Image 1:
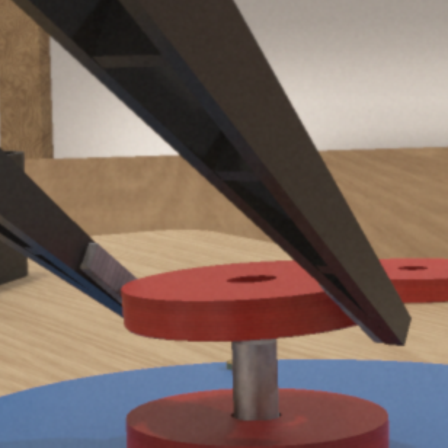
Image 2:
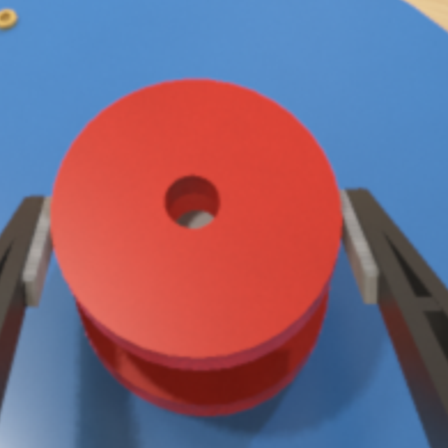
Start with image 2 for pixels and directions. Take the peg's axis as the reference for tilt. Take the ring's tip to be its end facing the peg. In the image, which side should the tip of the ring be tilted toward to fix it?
Left
